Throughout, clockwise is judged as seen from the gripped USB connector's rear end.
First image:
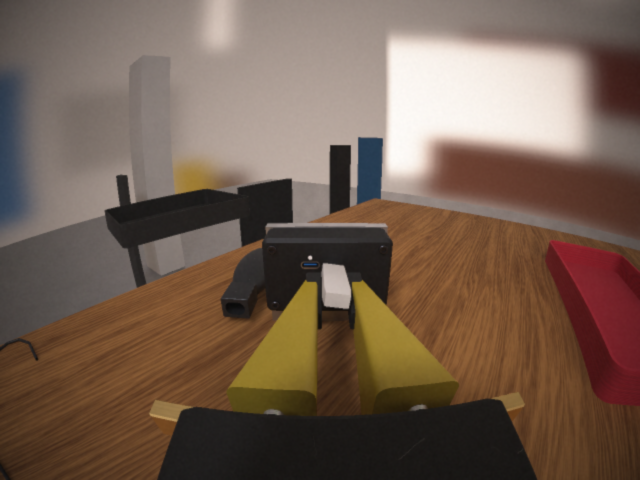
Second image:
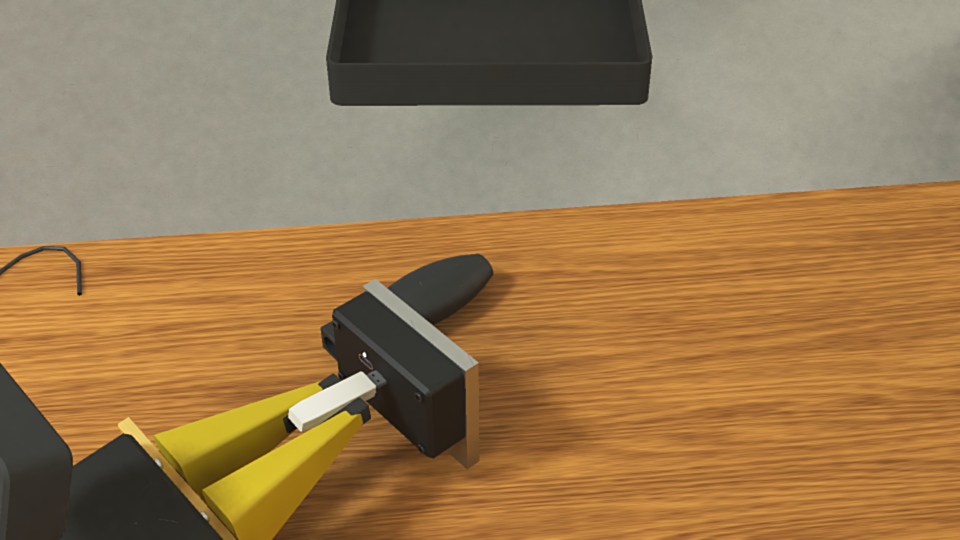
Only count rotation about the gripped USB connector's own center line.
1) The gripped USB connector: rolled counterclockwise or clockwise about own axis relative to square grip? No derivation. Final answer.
Clockwise
